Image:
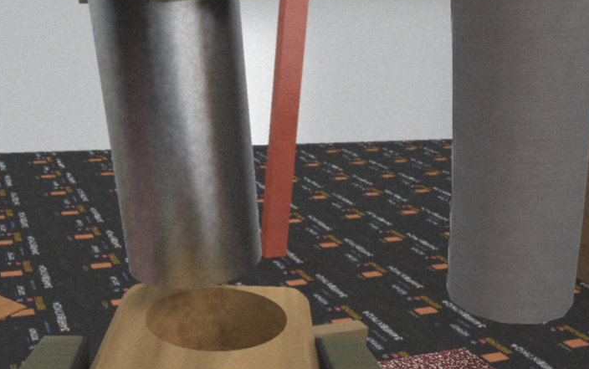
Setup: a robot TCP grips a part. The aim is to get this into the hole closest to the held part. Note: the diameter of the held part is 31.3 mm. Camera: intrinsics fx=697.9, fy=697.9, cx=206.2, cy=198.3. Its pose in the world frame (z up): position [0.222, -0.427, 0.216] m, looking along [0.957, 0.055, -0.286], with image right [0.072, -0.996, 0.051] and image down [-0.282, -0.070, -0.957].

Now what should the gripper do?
Tilt the part's tail end 6.0 deg right, pivoting on its tip. Move the part 5 mm right and 11 mm closer to the camera. Then slide it straight in.
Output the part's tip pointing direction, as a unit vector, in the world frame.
[0.04, -0.15, -0.99]
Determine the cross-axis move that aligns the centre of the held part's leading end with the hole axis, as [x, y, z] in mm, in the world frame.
[-11.0, -5.6, 0.3]
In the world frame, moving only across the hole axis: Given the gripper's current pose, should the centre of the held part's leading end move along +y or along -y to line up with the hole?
-y
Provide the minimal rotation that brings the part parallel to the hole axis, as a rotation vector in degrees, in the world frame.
[6, 2, 0]
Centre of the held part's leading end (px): (195, 259)
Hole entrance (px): (216, 316)
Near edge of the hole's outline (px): (217, 351)
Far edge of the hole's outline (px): (215, 287)
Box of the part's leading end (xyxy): [129, 234, 261, 288]
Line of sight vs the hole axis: 63.8 deg
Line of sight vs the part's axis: 66.9 deg
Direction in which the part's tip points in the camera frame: [0.10, 0.94, 0.31]
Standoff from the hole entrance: 9 mm
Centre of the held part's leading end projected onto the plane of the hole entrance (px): (195, 295)
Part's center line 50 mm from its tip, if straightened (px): (194, 41)
